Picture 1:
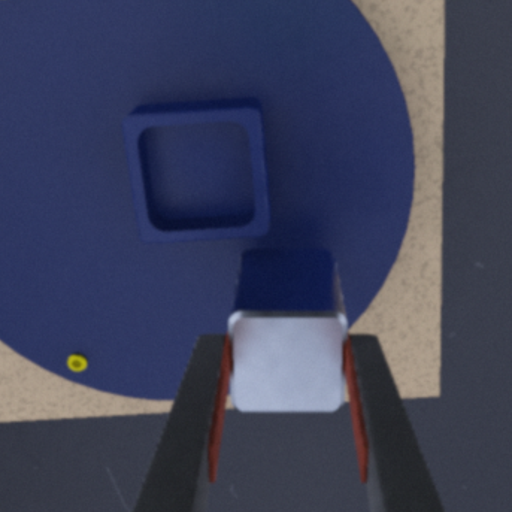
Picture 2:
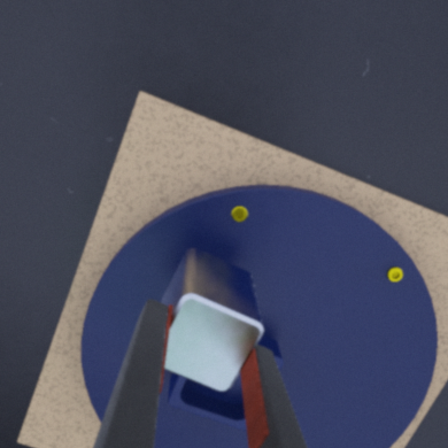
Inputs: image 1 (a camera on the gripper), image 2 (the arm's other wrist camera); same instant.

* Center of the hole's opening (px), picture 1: (197, 178)
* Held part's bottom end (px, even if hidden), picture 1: (287, 291)
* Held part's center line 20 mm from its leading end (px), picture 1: (287, 331)
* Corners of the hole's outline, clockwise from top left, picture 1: (134, 127), (247, 119), (257, 226), (150, 233)
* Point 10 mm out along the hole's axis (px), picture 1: (191, 191)
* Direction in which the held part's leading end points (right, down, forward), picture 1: [0.00, -0.33, 0.94]
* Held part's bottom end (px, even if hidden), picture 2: (206, 289)
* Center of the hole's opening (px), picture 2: (224, 383)
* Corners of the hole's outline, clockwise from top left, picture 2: (203, 339), (274, 364), (244, 423), (176, 400)
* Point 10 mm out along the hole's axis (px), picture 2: (226, 401)
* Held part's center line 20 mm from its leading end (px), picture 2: (206, 319)
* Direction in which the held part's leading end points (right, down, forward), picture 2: [0.00, -0.33, 0.94]
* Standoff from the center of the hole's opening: 0 mm
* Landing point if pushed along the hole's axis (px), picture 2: (206, 288)
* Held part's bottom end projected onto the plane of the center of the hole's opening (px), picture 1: (287, 290)
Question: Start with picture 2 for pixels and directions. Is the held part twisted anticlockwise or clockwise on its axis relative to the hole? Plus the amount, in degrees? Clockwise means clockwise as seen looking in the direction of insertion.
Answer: 3.9° clockwise
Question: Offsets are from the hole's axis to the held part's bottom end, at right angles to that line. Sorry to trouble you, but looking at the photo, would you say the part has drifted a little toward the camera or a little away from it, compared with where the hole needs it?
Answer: toward
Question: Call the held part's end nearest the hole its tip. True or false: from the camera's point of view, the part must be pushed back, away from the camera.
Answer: True
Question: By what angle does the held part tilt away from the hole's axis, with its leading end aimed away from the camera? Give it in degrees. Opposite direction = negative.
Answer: -0.9
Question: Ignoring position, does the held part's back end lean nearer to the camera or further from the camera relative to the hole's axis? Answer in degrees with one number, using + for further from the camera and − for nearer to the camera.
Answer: +0.9
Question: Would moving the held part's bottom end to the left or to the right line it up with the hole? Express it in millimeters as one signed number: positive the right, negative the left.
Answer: +4
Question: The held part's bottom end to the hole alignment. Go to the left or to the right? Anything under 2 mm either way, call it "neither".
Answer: Right
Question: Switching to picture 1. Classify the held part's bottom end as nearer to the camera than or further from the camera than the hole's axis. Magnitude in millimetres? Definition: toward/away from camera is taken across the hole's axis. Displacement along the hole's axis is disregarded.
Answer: 25 mm further
